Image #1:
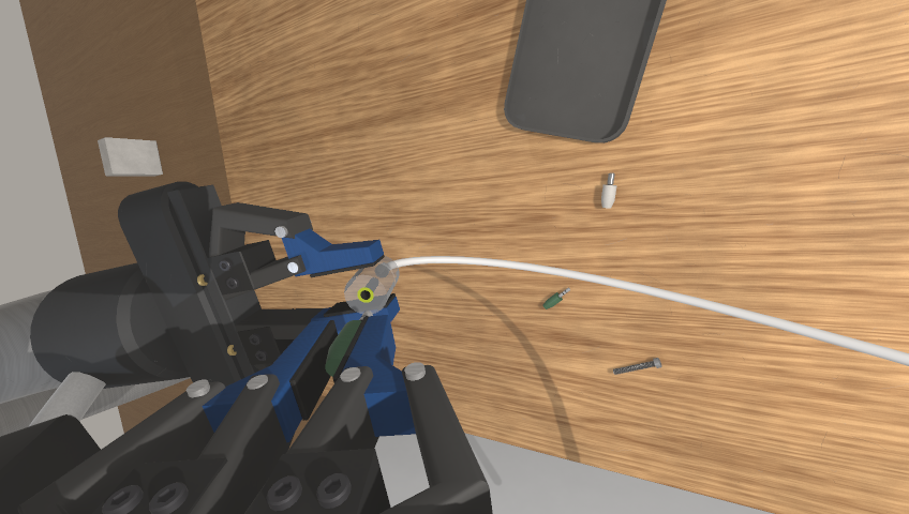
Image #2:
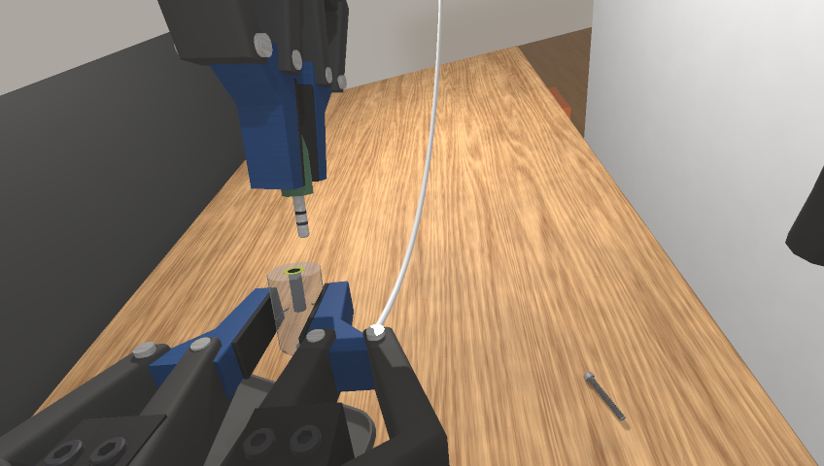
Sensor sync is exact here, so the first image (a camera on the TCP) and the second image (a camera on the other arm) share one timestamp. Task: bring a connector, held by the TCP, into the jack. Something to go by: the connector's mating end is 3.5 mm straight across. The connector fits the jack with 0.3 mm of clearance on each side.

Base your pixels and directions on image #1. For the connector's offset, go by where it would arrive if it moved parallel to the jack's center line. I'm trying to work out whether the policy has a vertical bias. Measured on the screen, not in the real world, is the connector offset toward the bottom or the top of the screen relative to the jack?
Bottom
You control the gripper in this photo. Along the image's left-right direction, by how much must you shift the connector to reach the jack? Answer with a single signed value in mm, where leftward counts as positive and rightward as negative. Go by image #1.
+4 mm
